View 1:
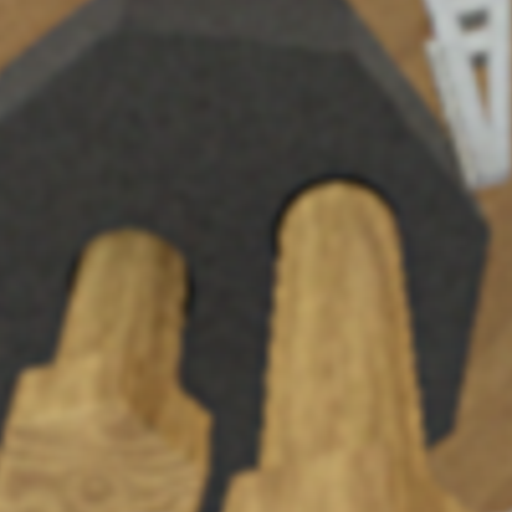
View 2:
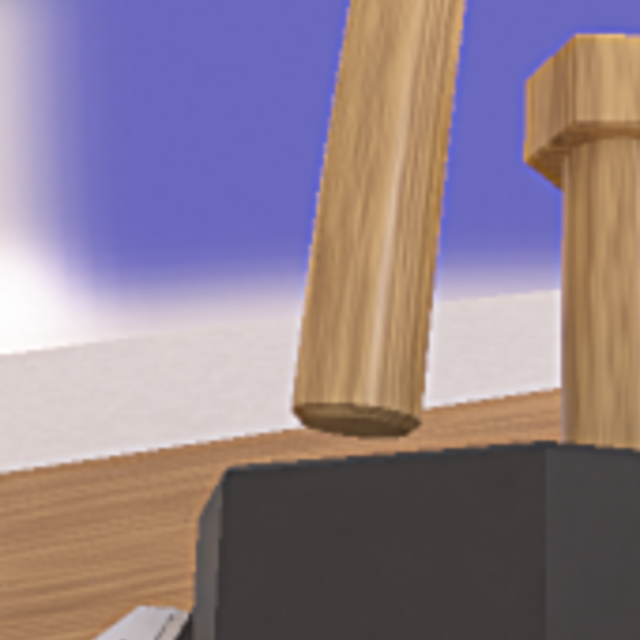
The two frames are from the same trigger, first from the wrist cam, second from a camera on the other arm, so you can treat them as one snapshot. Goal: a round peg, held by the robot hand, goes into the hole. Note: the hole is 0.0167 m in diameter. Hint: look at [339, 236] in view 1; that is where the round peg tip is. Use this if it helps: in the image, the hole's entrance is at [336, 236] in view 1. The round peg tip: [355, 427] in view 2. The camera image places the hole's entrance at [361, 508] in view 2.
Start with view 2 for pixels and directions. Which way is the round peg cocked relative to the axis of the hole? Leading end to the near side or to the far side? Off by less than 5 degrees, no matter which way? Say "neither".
neither
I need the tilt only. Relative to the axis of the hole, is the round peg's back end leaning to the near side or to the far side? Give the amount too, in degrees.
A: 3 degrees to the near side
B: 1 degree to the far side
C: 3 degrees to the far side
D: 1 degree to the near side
A
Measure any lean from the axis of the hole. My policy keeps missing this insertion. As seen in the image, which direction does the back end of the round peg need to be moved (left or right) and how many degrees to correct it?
Left, 3 degrees
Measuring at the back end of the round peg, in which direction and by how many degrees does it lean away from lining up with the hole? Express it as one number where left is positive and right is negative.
-3°
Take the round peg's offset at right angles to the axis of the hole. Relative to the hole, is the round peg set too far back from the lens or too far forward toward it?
Too far forward toward the lens, 3.0 mm.
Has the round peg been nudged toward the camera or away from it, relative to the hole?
Toward it
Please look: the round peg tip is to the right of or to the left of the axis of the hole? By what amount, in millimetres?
1.1 mm left
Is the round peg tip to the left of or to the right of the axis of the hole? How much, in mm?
1.1 mm left
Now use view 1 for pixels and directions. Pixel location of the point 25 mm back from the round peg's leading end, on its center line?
[340, 313]
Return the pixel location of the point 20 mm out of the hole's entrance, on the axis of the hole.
[347, 297]
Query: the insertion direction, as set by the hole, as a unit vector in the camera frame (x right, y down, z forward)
[-0.11, -0.30, 0.95]
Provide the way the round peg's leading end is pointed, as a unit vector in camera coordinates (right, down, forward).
[-0.05, -0.28, 0.96]
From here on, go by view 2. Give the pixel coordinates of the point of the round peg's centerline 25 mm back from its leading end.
[379, 207]
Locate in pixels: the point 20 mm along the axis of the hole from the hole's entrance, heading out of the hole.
[371, 329]
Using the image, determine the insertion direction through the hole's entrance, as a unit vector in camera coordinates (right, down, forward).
[0.00, 0.96, -0.28]
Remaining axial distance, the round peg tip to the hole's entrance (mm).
8.1 mm
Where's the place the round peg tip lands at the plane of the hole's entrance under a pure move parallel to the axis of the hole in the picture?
[351, 503]
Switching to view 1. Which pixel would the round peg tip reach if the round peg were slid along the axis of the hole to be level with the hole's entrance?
[335, 213]
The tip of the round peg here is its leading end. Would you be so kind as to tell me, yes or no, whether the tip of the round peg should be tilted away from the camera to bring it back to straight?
No
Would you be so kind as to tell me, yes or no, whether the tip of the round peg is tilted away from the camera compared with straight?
Yes
